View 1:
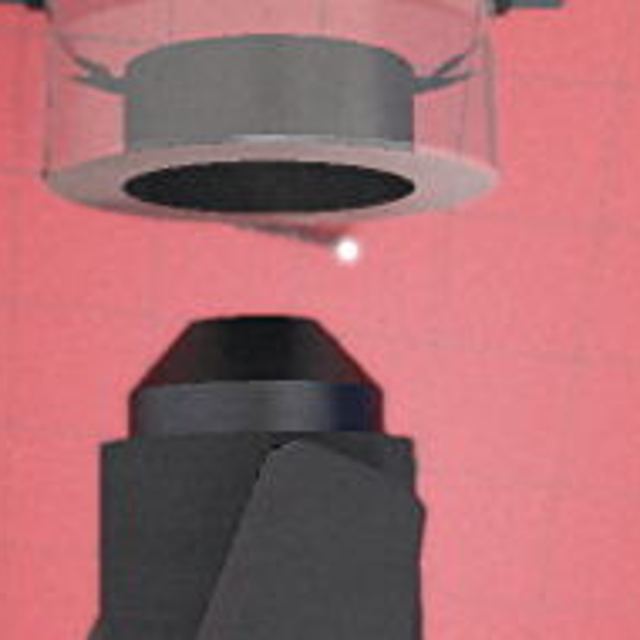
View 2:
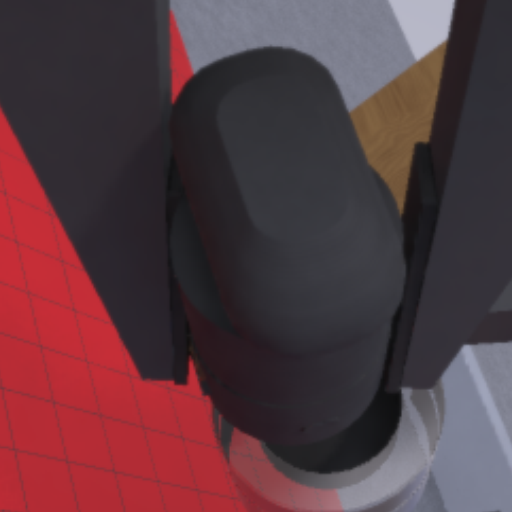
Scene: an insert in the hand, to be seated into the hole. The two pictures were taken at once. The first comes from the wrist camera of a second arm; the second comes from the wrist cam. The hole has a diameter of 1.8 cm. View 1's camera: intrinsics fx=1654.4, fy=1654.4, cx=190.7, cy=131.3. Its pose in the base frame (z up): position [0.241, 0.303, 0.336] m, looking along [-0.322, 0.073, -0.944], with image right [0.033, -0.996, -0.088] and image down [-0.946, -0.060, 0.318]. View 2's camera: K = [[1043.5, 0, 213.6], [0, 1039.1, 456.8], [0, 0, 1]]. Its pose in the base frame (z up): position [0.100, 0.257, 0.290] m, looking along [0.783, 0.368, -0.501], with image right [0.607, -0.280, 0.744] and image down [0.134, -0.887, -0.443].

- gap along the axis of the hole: 7.7 mm
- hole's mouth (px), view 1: (268, 189)
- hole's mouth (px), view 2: (326, 401)
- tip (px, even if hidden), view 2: (292, 381)
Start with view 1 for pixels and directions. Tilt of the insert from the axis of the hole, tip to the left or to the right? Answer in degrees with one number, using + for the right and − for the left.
-1
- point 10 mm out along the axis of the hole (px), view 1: (268, 353)
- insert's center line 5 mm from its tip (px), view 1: (255, 403)
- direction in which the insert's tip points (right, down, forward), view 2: [0.09, 0.27, 0.96]
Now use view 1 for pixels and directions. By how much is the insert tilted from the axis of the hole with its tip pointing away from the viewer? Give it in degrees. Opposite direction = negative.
1
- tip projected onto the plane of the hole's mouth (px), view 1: (253, 200)
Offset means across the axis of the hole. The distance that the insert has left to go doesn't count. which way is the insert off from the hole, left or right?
left
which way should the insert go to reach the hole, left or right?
right
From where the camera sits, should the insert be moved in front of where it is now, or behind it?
in front
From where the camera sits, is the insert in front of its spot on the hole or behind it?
behind
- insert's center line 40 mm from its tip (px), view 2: (284, 204)
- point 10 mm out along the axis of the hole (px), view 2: (325, 371)
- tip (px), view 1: (253, 322)
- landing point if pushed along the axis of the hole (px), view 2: (295, 403)
